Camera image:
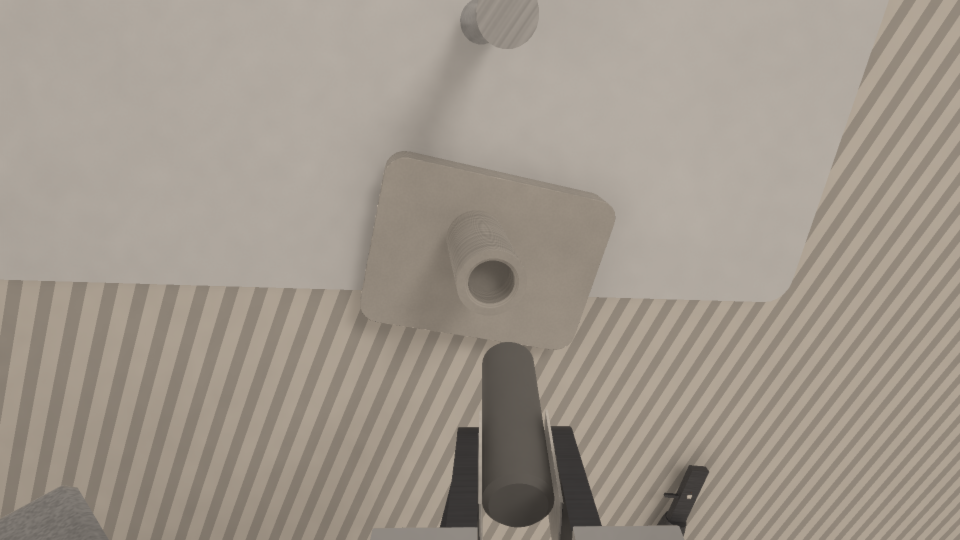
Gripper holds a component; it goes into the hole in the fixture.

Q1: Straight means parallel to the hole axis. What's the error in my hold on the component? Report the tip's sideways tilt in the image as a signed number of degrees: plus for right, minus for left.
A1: 8°

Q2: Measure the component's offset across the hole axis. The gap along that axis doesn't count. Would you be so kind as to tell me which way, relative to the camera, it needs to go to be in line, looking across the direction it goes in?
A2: Toward the camera

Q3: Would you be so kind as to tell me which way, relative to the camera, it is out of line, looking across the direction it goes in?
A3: Away from the camera
